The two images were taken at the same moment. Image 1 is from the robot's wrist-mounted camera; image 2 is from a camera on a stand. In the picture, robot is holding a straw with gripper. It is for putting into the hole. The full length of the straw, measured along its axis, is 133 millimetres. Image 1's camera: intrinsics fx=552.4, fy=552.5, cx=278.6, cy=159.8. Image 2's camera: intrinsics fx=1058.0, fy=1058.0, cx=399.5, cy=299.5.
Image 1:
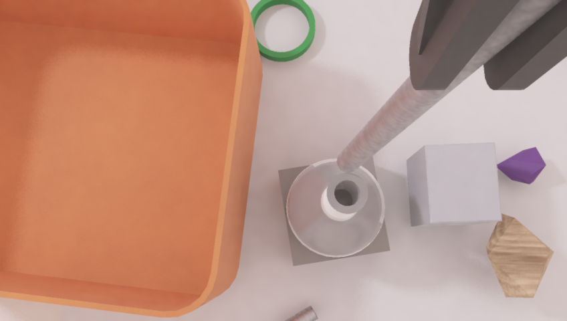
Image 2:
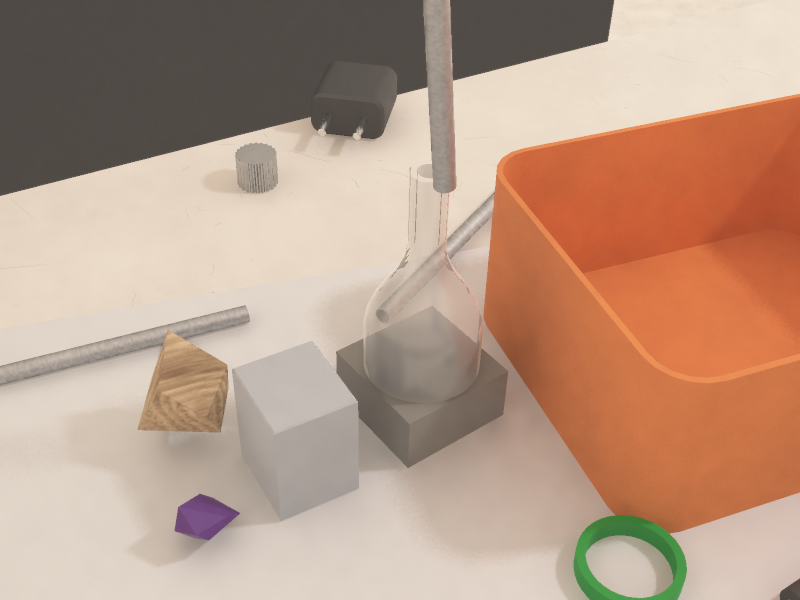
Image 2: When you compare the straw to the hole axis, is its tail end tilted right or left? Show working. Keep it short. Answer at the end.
Tip at (444, 185)
50 mm back along its center line: (438, 54)
If it were straight, that would be at (452, 47)
The difference has a component of 13.4 px left
At about 3.35 px/mm, that's 13.4 / 3.35 = 4.0 mm
Its tail end leans asin(4.0 / 50) = 5° that way, so its tip points right
Answer: Left

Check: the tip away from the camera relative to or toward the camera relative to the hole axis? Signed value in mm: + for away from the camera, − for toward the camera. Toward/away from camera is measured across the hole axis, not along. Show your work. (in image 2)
Tip at (444, 185), hole at (430, 171)
Gap along the axis ≈ 0.6 mm
Pushed straight in, it lands at (444, 187)
Its miss has a component of 15.6 px toward the camera
Scale that way ≈ 1.66 px/mm
Offset = 15.6 / 1.66 = 9.4 mm
Answer: -9.4

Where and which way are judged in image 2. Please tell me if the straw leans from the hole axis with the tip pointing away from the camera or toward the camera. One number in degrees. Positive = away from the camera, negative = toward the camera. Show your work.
Tip at (444, 185)
50 mm back along its center line: (438, 54)
If it were straight, that would be at (452, 47)
The difference has a component of 7.0 px toward the camera
At about 1.55 px/mm, that's 7.0 / 1.55 = 4.5 mm
Its tail end leans asin(4.5 / 50) = 5° that way, so its tip points away from the camera
Answer: 5
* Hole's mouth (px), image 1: (347, 193)
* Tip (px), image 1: (348, 161)
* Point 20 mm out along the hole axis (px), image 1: (352, 186)
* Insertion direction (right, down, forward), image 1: [0.04, 0.15, 0.99]
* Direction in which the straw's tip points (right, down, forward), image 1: [-0.07, 0.19, 0.98]
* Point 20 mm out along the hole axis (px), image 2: (432, 119)
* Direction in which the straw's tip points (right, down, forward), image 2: [0.07, 0.70, 0.71]
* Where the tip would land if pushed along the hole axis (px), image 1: (347, 161)
